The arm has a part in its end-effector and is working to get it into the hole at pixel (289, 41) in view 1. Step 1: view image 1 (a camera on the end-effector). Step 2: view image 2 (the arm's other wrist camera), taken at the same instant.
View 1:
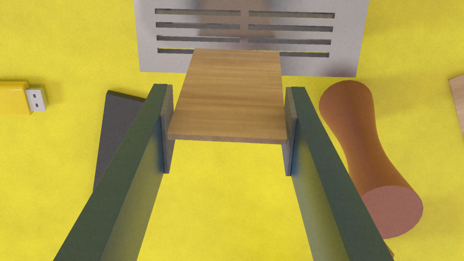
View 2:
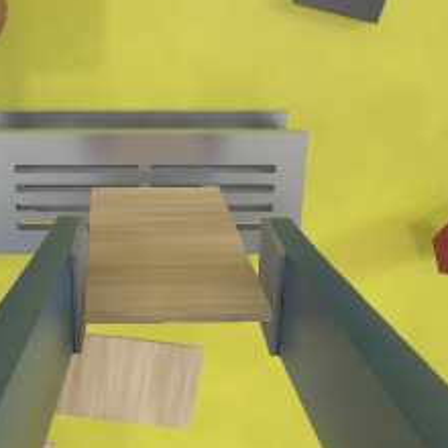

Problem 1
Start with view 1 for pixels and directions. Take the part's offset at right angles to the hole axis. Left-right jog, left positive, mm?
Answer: -24 mm

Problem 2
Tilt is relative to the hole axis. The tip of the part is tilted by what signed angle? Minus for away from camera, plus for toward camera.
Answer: -2.2°

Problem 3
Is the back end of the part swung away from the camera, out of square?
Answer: No

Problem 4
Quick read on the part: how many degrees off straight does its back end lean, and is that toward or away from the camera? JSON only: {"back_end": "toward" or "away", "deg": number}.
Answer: {"back_end": "toward", "deg": 2.2}

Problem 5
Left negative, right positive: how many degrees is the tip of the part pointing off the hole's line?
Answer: 1.8°

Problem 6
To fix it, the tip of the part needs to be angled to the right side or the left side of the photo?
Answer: It needs to be angled to the left side.

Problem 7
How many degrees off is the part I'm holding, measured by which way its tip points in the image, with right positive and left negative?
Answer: 1.8°
